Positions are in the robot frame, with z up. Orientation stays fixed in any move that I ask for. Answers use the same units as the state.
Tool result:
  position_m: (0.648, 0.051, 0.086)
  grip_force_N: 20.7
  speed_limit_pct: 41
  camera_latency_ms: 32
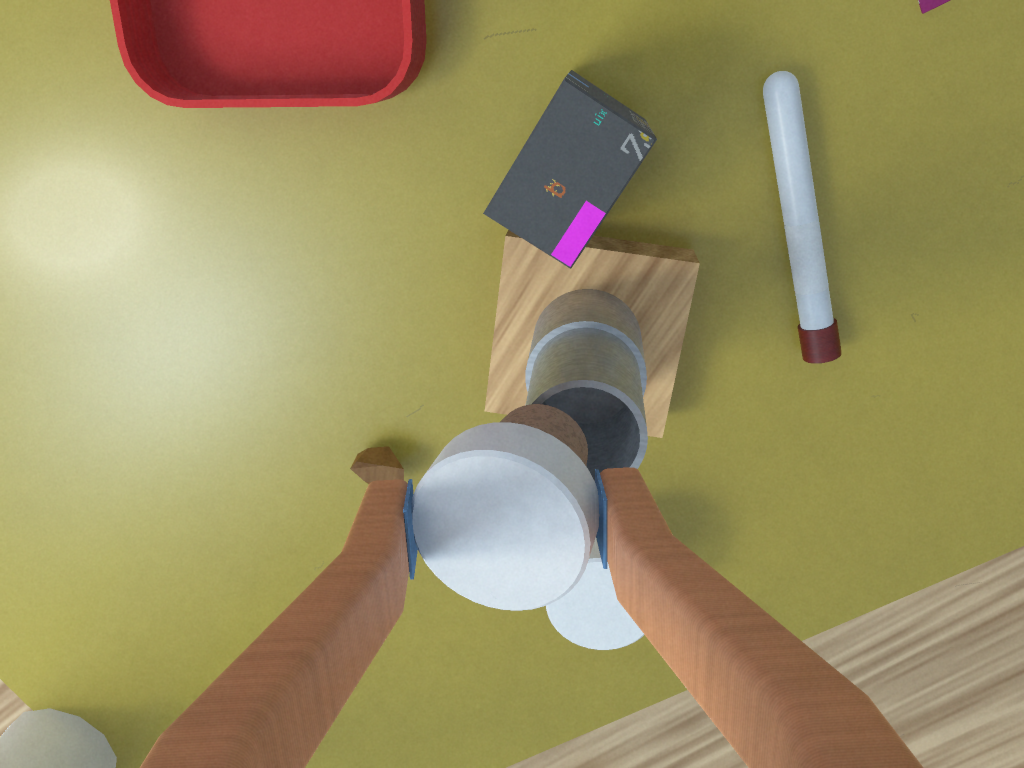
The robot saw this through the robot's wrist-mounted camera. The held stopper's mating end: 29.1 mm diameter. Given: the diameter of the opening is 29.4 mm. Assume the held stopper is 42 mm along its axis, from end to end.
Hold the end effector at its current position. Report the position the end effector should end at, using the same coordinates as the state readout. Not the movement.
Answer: (0.648, 0.051, 0.086)
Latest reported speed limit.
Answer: 41%
